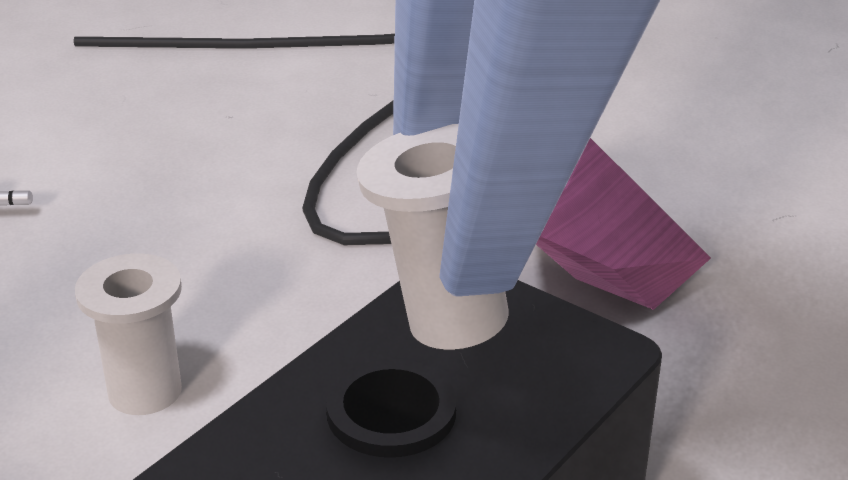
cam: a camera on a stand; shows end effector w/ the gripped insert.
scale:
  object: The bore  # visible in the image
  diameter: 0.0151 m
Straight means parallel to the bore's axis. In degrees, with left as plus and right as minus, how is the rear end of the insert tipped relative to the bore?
+10°
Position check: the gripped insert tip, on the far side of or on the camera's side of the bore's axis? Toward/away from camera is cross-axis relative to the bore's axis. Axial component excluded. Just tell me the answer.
Camera's side
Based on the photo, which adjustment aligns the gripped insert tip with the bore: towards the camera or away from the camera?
Away
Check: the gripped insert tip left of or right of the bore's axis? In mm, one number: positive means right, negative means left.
10
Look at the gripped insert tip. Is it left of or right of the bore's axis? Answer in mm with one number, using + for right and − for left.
10
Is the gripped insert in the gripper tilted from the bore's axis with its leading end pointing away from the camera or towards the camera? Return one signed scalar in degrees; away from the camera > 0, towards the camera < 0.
-1
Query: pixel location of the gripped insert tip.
(458, 317)
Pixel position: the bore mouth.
(391, 400)
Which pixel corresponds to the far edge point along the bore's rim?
(392, 369)
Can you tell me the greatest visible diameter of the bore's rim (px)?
96 px
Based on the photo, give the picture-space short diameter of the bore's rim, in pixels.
64 px
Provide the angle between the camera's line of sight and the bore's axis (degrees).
48 degrees
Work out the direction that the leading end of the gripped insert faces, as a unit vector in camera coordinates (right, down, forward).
[0.17, 0.83, 0.53]
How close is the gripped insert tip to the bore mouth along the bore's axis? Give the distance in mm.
17 mm
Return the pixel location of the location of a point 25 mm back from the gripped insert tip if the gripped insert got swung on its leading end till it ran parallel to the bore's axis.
(462, 173)
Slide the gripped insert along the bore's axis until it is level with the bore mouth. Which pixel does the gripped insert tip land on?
(457, 405)
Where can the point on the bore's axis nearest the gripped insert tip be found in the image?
(389, 312)
